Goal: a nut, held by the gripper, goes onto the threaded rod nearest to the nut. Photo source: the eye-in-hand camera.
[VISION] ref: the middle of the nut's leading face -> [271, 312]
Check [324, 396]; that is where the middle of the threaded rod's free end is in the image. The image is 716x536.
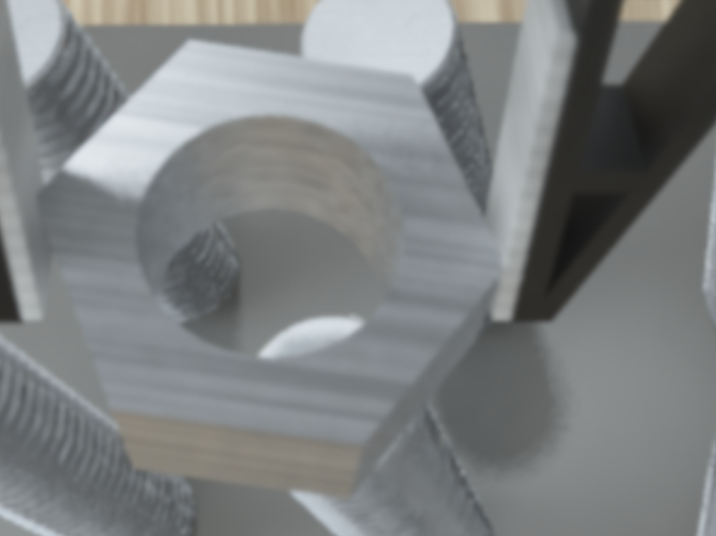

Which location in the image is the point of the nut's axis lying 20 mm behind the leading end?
[271, 232]
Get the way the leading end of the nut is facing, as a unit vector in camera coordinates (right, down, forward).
[-0.07, 0.37, 0.93]
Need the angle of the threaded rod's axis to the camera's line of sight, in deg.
23°
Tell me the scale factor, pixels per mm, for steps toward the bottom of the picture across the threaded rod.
7.4
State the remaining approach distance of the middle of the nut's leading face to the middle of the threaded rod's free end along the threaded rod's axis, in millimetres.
29.2 mm
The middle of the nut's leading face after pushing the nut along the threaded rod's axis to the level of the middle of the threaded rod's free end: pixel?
[331, 395]
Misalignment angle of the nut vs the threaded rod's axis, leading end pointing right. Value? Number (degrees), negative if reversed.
-16
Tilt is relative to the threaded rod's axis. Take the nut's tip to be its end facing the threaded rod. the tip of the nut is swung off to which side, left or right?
left
